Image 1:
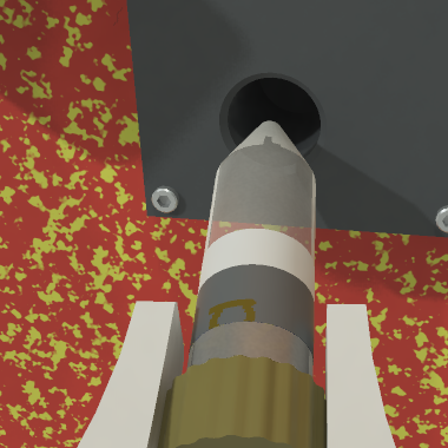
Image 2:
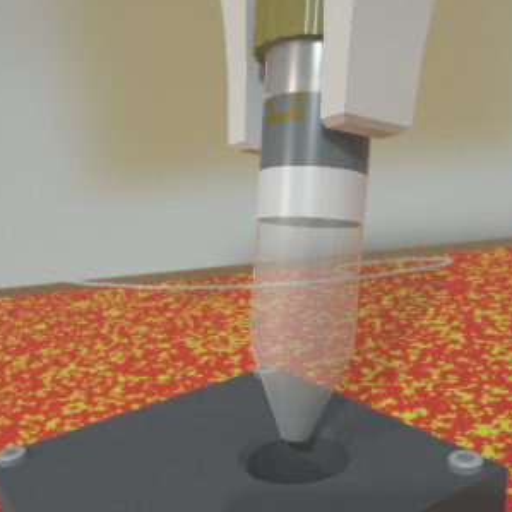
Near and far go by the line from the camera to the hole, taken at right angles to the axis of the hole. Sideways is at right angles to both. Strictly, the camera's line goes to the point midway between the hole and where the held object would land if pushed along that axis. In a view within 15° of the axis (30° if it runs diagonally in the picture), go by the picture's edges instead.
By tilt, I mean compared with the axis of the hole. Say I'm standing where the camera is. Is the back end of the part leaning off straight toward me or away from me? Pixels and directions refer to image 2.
Away
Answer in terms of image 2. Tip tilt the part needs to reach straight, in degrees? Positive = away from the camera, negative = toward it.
+15°
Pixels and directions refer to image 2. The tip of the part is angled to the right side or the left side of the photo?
It is angled to the left side.
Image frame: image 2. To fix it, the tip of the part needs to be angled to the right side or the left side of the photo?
It needs to be angled to the right side.
